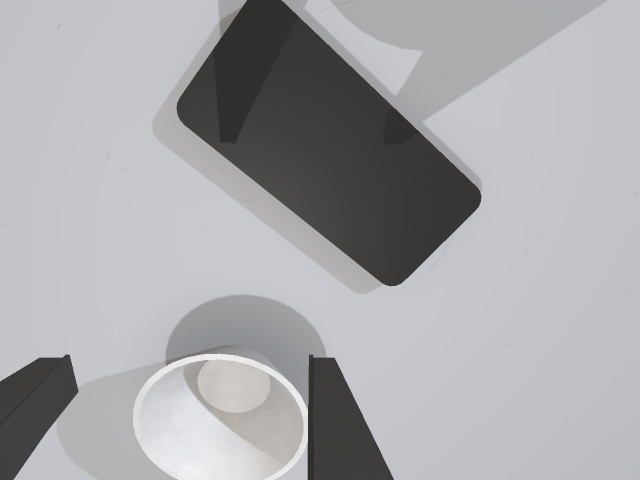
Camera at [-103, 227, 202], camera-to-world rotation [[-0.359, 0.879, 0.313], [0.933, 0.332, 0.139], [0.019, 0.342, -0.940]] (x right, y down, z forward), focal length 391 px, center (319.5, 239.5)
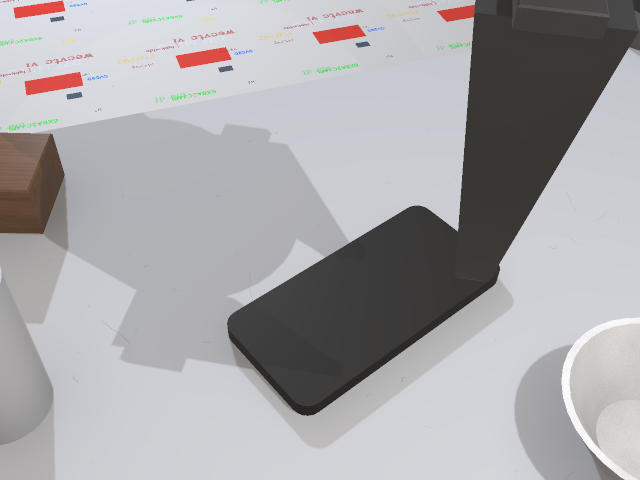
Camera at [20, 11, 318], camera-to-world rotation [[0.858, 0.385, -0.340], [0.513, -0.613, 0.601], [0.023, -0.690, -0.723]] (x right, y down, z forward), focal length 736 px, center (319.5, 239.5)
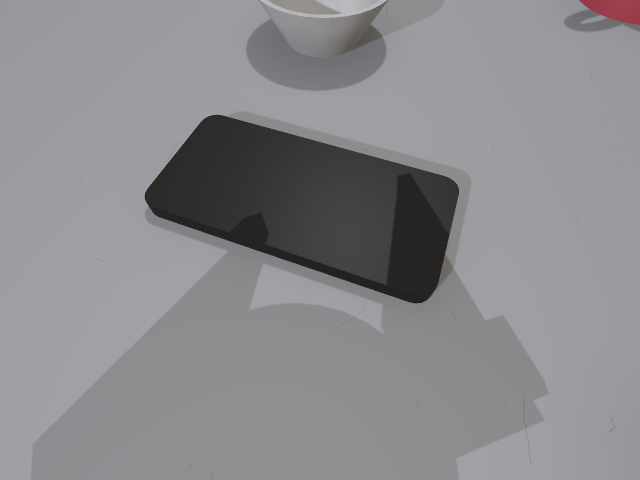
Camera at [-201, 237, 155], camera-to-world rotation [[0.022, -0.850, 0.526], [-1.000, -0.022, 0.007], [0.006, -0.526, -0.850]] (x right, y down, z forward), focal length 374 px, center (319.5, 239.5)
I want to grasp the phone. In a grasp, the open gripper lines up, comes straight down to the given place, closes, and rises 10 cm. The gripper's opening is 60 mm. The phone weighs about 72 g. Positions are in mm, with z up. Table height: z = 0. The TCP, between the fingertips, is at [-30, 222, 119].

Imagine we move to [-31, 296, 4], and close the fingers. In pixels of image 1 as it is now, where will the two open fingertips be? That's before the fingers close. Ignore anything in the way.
[328, 273] and [434, 273]

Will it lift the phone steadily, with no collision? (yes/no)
no

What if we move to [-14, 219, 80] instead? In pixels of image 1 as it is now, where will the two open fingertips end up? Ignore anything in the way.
[119, 334] and [286, 334]

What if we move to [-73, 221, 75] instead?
[168, 182] and [352, 184]
